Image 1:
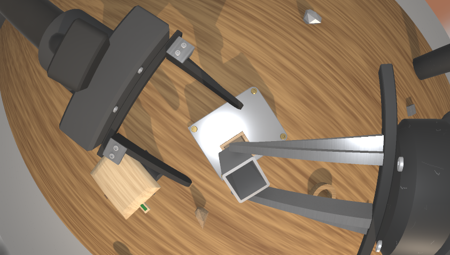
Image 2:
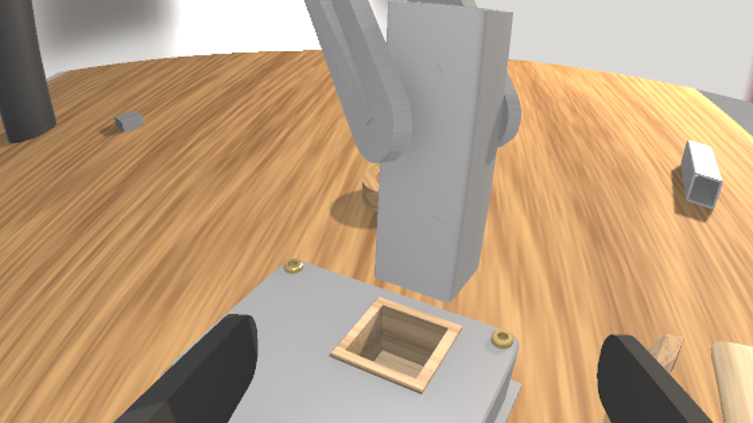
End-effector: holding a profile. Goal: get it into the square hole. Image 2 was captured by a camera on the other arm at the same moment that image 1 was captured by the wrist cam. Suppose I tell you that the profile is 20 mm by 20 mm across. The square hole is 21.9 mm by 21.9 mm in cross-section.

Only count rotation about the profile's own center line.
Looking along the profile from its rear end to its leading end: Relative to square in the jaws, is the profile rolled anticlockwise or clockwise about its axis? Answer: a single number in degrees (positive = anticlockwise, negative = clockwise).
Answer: +28.9

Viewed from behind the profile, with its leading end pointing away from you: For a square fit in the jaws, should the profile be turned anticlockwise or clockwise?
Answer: Clockwise

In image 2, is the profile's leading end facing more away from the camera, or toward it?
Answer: Away

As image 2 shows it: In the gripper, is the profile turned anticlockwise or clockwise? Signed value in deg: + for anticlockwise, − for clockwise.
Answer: +28.9

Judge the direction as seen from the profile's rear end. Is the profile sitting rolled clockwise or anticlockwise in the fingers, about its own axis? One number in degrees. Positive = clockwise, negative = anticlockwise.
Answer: -28.9
